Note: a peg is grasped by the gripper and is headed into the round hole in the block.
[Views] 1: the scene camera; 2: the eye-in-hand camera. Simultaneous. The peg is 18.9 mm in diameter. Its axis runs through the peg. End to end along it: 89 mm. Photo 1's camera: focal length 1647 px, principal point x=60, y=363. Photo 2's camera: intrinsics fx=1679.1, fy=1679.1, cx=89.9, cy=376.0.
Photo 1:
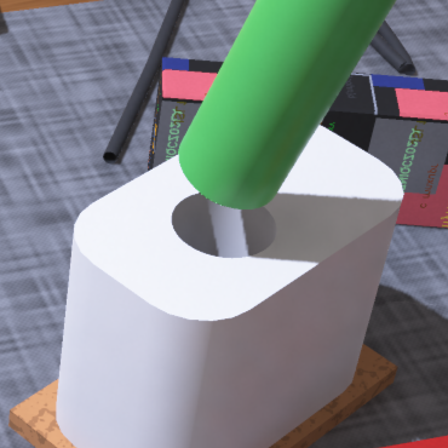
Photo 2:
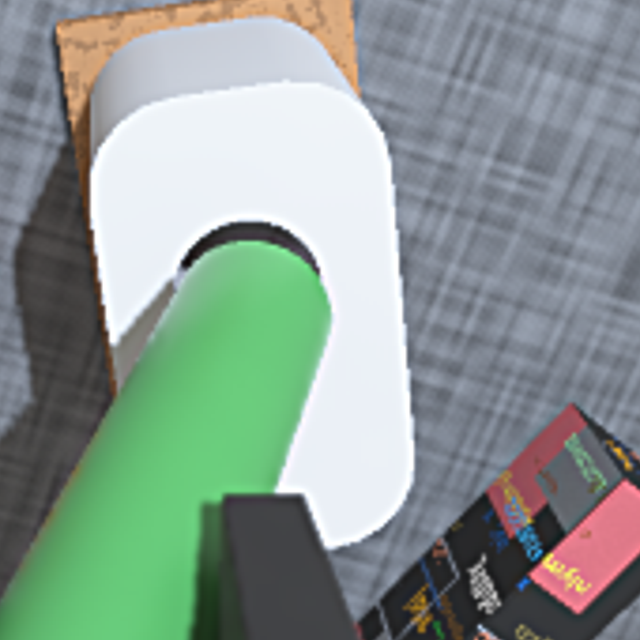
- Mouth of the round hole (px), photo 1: x=223, y=223
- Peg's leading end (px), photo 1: x=224, y=175
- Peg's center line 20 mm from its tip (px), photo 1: x=270, y=96
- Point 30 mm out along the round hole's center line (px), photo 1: x=249, y=84
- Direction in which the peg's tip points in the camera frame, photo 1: [-0.30, 0.57, 0.77]
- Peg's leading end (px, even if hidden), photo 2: x=256, y=307
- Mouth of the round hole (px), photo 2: x=247, y=292
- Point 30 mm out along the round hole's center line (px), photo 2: x=271, y=379
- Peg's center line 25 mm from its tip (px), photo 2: x=214, y=401
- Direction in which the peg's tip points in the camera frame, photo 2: [0.27, -0.44, 0.86]
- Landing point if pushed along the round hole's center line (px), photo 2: x=247, y=277
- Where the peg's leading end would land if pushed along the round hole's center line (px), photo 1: x=215, y=227
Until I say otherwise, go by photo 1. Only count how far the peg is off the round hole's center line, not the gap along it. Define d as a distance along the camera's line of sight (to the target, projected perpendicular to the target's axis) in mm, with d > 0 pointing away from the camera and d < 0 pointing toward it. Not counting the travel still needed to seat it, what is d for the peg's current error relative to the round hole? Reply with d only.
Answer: -2
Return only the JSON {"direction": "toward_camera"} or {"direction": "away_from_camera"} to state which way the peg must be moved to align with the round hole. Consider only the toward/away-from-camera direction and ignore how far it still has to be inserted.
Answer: {"direction": "away_from_camera"}
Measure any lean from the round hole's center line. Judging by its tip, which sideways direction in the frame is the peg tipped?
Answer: Left
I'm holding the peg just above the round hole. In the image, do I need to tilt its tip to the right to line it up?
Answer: Yes
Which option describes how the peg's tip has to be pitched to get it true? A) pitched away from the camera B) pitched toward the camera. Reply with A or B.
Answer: B
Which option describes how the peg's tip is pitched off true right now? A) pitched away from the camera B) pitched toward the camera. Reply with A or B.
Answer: A
